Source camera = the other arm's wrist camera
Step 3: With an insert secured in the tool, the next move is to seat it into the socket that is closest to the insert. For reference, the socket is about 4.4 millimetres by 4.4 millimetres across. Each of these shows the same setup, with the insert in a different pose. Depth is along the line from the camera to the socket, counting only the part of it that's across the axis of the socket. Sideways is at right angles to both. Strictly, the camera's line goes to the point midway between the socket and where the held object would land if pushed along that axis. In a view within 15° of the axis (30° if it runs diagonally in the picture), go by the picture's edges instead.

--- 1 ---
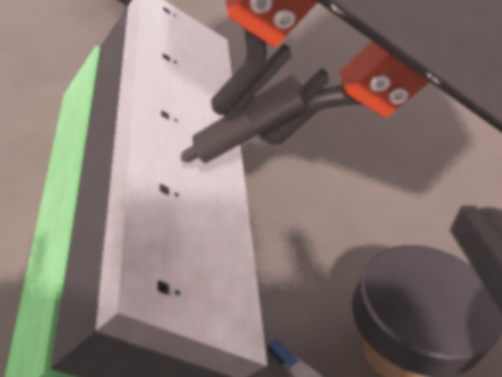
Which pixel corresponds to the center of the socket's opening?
(164, 189)

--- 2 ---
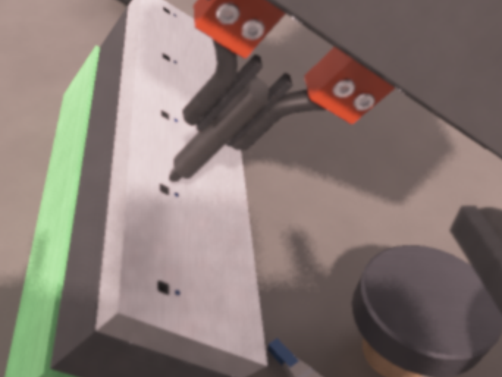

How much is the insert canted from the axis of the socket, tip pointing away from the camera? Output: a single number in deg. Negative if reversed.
1

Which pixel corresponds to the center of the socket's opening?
(164, 189)

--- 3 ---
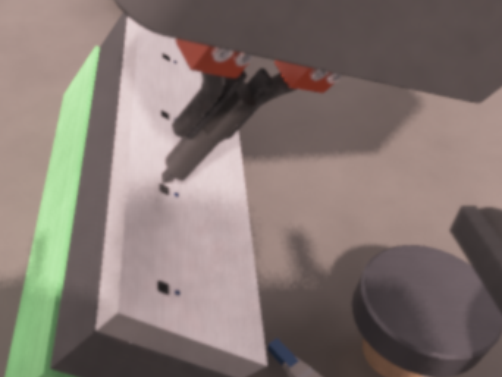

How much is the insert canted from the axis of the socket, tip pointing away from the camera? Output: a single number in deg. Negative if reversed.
1

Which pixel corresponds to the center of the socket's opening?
(164, 189)

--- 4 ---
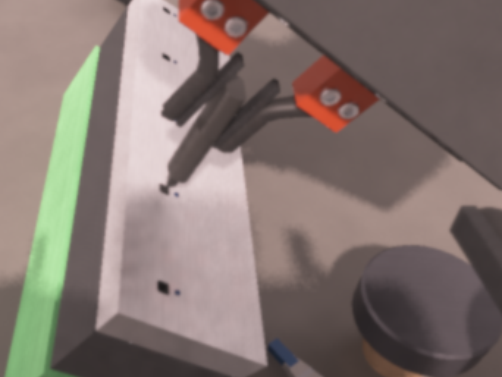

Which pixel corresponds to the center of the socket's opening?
(164, 189)
